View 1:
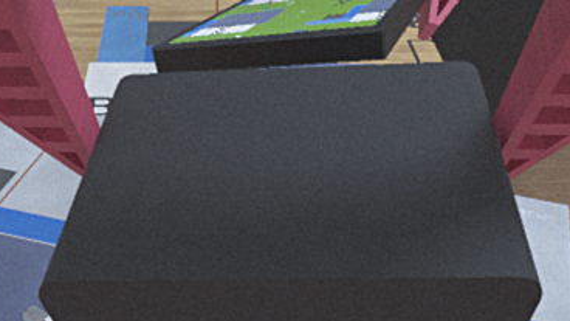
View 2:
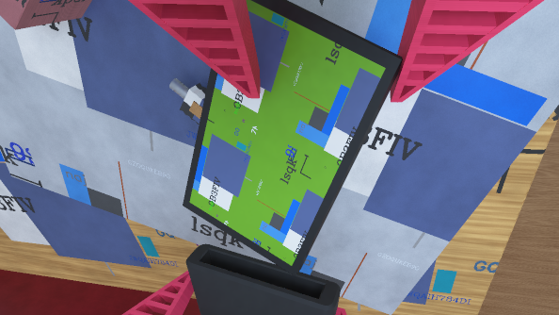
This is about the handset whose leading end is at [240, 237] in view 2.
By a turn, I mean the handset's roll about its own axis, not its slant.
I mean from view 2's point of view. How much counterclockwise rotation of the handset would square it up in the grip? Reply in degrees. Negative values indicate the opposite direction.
22
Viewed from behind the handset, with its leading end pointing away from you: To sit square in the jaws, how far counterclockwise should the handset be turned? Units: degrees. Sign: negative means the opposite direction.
22
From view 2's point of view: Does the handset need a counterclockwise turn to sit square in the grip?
yes
